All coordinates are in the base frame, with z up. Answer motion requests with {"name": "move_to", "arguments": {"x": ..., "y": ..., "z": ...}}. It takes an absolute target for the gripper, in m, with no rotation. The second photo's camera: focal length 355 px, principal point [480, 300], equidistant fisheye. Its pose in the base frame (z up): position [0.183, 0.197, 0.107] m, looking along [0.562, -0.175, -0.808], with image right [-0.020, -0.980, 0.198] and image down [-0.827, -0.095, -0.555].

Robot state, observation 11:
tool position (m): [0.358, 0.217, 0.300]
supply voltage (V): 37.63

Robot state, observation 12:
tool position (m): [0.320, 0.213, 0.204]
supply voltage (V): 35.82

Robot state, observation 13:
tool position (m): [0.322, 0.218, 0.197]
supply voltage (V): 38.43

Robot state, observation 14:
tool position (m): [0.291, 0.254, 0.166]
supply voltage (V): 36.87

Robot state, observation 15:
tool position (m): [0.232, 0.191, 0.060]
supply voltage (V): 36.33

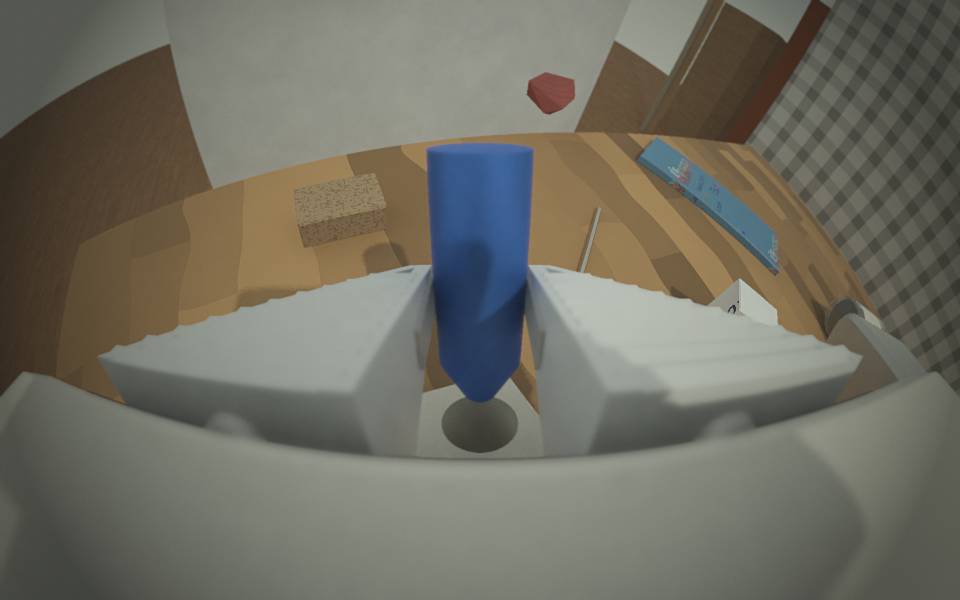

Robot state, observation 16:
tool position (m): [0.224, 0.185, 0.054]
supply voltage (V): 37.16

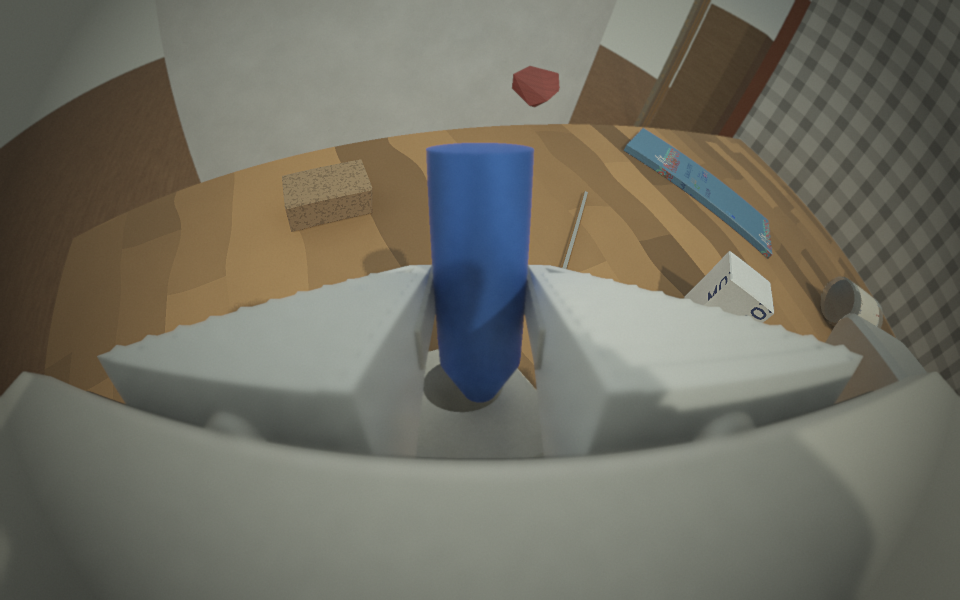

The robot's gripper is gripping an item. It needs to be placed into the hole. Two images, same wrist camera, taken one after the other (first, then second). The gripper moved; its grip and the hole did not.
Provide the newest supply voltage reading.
37.16 V

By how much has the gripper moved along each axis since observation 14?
[-0.067, -0.069, -0.112]

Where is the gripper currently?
[0.224, 0.185, 0.054]
